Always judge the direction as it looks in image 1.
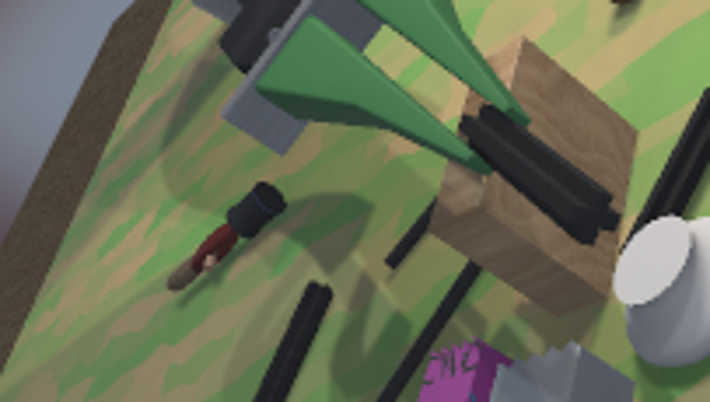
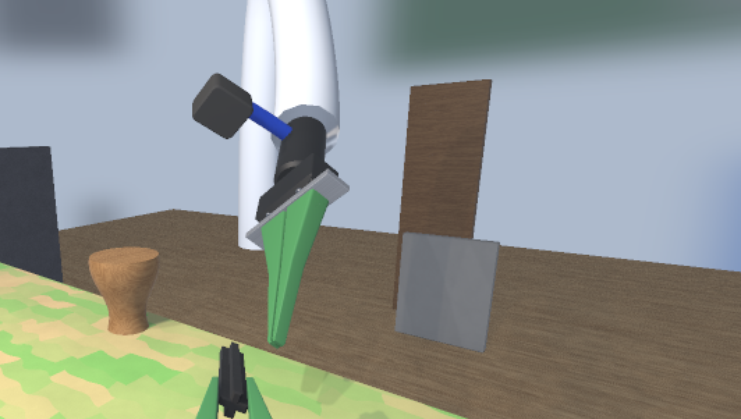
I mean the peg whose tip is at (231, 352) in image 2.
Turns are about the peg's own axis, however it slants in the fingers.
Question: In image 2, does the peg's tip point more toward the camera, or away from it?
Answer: away
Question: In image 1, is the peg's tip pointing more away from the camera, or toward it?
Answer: toward
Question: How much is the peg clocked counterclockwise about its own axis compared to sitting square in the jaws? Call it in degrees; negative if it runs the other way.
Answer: 20
